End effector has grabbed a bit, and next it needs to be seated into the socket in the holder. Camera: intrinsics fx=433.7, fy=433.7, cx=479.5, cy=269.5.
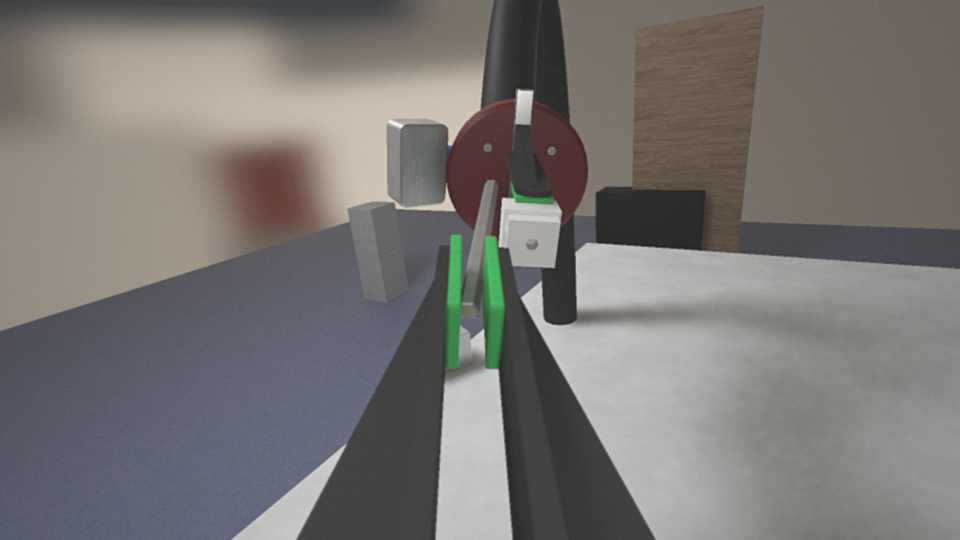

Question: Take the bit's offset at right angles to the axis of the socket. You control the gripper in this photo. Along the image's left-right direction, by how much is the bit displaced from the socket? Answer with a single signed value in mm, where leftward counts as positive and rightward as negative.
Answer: +10.3 mm
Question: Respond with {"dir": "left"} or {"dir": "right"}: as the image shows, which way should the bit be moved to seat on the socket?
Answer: {"dir": "right"}
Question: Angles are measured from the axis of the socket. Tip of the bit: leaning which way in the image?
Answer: Right
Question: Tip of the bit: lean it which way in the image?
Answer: Left
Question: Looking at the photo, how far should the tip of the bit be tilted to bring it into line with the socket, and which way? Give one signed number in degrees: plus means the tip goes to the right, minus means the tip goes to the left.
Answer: -6.1°
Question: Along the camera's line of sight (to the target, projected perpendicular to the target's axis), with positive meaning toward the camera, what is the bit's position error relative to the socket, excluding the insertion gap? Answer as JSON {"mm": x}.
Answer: {"mm": 25.2}
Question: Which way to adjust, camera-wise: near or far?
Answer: Far.
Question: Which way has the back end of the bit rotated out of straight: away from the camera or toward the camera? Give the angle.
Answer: Away from the camera, 6.3°
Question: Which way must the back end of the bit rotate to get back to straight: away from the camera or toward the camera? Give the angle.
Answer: Toward the camera, 6.3°
